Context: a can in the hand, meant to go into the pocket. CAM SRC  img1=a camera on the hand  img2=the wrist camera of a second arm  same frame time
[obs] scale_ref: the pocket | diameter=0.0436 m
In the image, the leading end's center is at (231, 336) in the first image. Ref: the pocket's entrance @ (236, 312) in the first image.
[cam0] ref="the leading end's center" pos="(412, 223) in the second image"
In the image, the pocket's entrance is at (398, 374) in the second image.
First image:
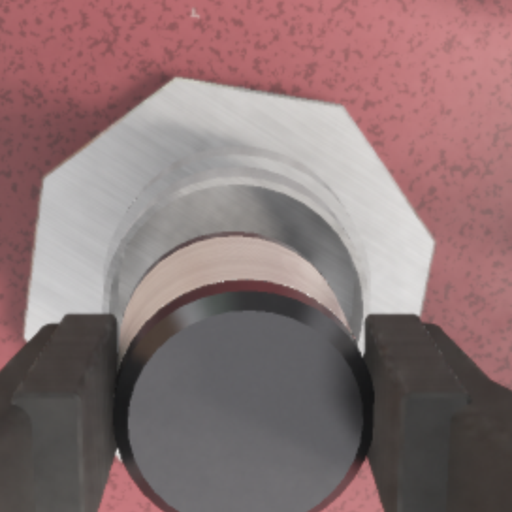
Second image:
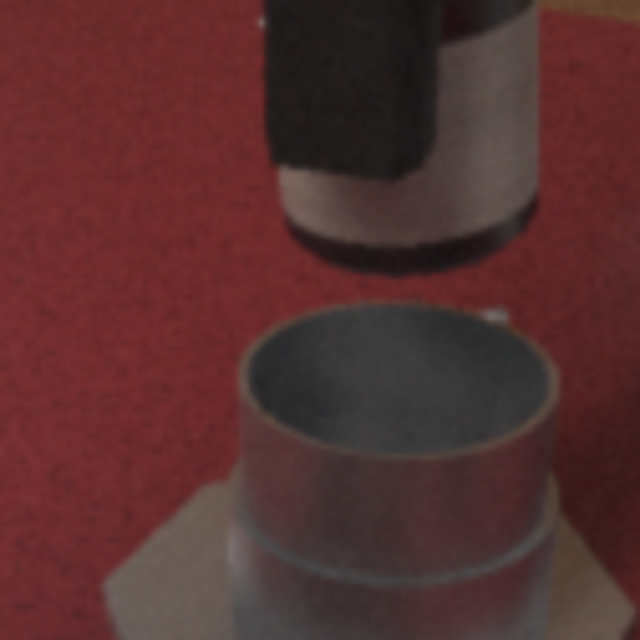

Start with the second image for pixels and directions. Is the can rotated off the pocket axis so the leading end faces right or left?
Right
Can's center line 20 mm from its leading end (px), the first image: (238, 380)
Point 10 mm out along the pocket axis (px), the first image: (236, 324)
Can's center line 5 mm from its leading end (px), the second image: (410, 187)
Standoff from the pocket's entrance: 22 mm
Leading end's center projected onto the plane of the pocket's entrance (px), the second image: (405, 373)
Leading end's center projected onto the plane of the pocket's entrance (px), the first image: (232, 307)

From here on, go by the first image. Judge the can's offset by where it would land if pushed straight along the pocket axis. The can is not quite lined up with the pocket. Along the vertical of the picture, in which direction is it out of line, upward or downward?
Upward

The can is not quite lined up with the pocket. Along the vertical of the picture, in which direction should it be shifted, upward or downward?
Downward
